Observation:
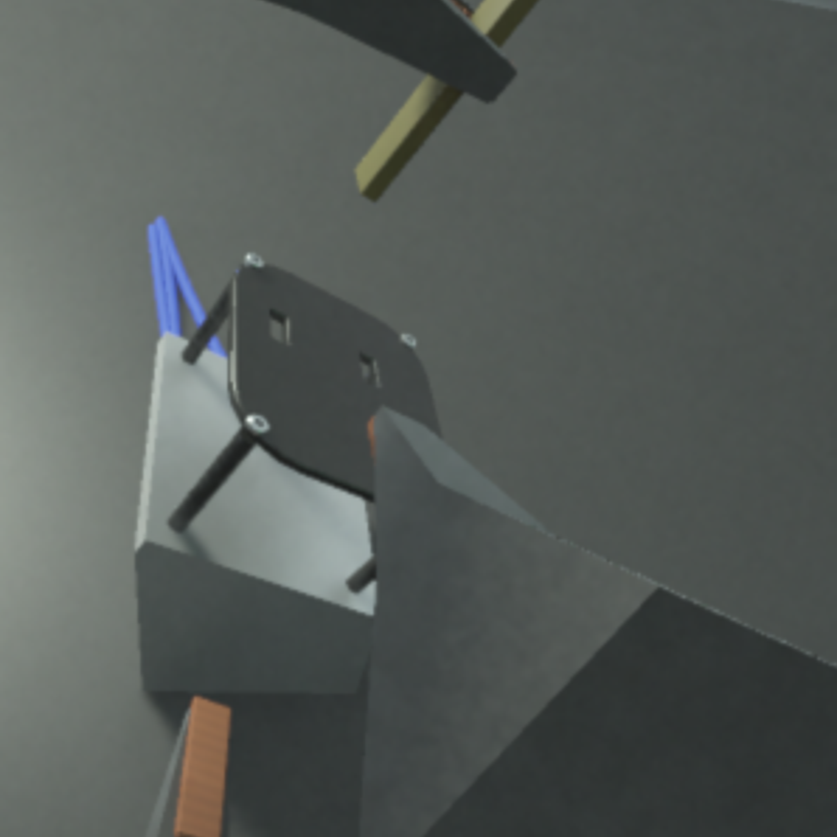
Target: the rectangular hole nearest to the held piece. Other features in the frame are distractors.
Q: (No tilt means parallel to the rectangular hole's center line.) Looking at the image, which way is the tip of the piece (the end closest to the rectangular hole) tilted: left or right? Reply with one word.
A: left
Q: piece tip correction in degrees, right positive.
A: 2
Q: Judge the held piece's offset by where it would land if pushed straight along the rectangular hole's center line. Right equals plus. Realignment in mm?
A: 3.5 mm
